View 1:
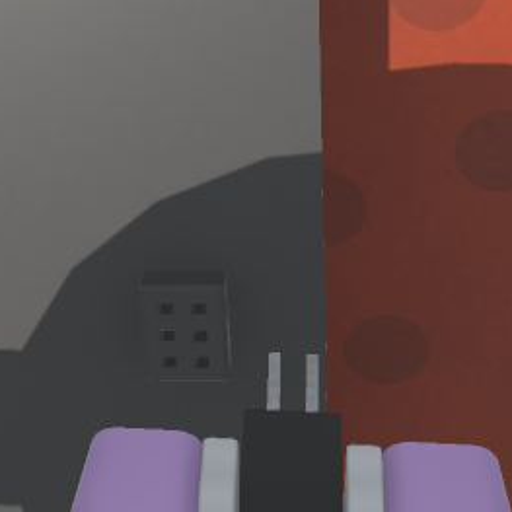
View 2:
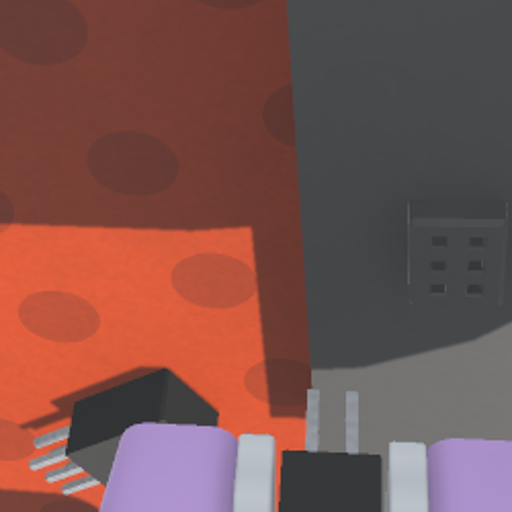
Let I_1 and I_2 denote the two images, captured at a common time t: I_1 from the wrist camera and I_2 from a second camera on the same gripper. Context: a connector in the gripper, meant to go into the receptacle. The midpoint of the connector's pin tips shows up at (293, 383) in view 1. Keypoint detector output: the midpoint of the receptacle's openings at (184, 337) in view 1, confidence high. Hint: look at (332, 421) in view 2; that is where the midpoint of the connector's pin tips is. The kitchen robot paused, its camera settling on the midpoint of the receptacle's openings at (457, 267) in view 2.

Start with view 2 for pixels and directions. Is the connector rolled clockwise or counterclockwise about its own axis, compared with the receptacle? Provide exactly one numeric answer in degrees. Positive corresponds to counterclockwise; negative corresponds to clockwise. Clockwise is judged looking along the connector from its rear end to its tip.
-2

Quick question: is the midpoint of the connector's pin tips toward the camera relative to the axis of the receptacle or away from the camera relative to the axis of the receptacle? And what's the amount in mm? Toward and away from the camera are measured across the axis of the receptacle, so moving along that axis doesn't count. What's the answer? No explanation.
3.8 mm away

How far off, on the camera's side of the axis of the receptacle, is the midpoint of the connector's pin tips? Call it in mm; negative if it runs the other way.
-3.8

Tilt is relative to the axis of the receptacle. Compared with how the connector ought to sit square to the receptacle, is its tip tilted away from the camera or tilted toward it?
Away from the camera

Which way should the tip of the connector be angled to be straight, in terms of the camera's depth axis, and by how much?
Toward the camera, 8°
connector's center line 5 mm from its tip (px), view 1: (292, 441)
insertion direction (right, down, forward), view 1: [0.10, -0.43, 0.90]
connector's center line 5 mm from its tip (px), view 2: (330, 482)
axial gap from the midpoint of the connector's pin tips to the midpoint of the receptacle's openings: 10.1 mm
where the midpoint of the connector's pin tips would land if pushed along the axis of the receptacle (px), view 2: (334, 300)
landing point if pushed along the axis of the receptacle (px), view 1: (294, 296)

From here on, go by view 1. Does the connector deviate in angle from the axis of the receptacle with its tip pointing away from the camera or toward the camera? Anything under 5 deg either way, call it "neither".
toward

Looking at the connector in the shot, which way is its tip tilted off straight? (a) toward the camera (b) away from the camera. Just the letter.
a
